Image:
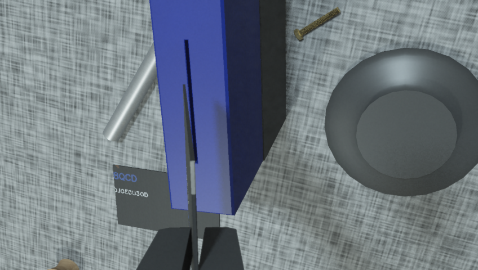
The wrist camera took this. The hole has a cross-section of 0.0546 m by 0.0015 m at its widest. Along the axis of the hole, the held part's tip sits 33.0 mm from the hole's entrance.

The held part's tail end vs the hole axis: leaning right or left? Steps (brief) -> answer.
Tip at (187, 157)
50 mm back along its center line: (191, 214)
If it were straight, that would be at (123, 234)
The difference has a component of 64.3 px right
At about 3.44 px/mm, that's 64.3 / 3.44 = 18.7 mm
Its tail end leans asin(18.7 / 50) = 22° that way, so its tip points left
Answer: Right
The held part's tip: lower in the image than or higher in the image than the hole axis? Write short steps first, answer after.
Tip at (187, 157), hole at (191, 104)
Gap along the axis ≈ 33.0 mm
Pushed straight in, it lands at (214, 124)
Its miss has a component of 17.4 px down in the image
Scale that way ≈ 2.23 px/mm
Offset = 17.4 / 2.23 = 7.8 mm
Answer: Lower
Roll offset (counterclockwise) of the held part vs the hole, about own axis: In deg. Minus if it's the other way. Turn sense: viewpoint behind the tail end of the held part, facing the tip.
-1
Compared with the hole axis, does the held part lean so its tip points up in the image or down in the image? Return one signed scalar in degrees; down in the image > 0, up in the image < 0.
8
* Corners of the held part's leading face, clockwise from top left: (182, 88), (185, 88), (190, 222), (188, 222)
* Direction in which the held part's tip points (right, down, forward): [-0.12, -0.26, 0.96]
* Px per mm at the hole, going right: 2.3
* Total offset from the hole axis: 12.8 mm
